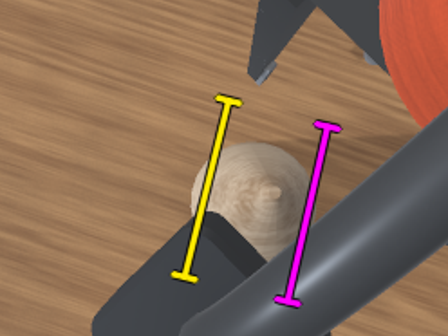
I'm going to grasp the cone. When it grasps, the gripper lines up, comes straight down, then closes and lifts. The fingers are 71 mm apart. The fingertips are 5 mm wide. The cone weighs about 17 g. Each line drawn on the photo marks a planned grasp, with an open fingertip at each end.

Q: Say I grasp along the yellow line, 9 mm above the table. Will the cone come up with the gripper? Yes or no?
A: No
